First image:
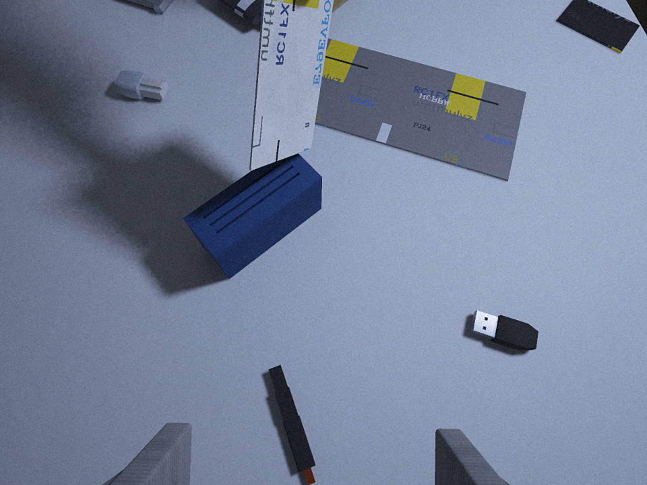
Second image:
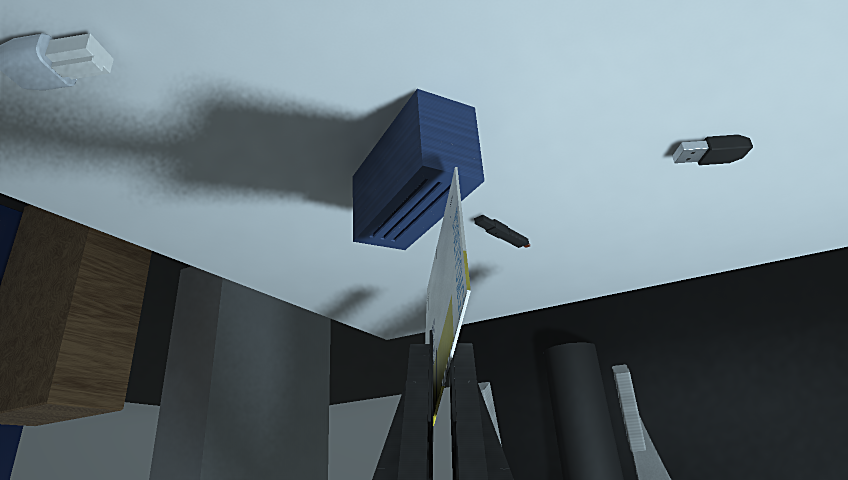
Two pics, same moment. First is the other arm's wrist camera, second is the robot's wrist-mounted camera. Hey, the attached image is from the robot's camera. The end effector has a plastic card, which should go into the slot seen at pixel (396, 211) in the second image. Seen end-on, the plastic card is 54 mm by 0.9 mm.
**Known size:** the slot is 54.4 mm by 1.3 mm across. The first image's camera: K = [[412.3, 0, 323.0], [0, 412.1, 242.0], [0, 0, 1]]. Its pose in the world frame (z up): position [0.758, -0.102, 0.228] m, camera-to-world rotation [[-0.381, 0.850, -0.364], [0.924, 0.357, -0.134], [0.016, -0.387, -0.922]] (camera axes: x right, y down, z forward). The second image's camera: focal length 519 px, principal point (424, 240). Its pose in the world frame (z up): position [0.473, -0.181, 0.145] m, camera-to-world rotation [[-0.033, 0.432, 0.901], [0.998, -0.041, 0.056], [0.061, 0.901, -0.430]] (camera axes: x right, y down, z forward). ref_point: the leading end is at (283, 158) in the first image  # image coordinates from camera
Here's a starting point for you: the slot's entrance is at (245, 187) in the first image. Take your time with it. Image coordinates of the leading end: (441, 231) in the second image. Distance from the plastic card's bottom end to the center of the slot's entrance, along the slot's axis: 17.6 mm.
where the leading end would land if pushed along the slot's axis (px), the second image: (438, 192)

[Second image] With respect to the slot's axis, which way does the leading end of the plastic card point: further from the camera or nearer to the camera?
further

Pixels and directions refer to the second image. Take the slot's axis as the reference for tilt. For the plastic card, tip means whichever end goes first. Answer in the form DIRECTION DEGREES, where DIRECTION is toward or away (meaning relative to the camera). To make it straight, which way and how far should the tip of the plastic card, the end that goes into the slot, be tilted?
toward 38

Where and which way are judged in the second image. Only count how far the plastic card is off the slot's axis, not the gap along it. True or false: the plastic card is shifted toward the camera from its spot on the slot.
True

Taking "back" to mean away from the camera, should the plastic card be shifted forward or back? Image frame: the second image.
back
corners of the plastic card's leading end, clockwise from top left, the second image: (454, 170), (456, 170), (429, 286), (427, 285)

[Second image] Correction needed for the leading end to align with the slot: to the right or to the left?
left

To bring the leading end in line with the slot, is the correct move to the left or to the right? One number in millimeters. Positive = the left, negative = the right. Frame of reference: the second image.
+17.6

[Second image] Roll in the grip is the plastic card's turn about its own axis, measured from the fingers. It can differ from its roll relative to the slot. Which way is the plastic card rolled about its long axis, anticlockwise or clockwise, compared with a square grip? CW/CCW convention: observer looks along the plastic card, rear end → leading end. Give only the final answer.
clockwise
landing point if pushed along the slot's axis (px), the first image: (285, 177)

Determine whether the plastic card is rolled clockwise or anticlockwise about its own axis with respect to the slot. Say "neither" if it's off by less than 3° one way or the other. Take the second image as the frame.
anticlockwise

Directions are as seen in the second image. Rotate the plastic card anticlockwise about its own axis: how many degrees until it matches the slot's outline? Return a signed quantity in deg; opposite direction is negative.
-17
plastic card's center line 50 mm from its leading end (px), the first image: (296, 49)
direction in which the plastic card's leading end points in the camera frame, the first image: [-0.16, 0.86, 0.49]
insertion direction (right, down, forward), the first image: [-0.02, 0.39, 0.92]
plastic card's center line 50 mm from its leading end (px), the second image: (442, 301)

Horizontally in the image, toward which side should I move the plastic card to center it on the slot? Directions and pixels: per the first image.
The left.

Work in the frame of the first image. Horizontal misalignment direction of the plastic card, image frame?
right
